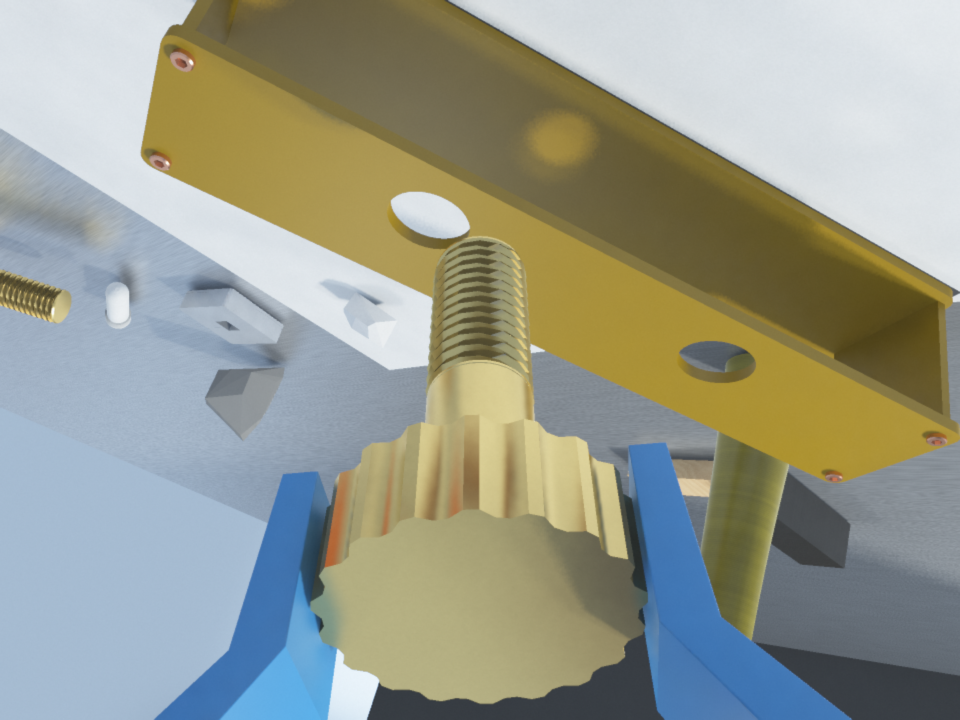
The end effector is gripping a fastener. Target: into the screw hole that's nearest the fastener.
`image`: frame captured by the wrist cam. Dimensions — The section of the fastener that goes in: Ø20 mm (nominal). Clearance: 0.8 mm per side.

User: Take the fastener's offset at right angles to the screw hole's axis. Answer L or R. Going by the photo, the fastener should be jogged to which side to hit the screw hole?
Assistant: L

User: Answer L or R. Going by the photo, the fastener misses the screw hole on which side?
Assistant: R

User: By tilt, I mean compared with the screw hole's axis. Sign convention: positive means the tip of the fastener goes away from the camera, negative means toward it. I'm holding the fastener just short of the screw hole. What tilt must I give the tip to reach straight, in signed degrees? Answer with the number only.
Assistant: -21.0

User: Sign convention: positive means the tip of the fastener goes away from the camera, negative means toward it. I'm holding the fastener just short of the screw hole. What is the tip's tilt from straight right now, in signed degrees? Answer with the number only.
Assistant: 21.0

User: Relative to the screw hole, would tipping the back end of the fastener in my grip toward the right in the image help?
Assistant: No

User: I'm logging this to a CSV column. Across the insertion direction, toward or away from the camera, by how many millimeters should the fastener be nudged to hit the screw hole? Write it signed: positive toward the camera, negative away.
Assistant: -22.9

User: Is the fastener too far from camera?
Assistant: No
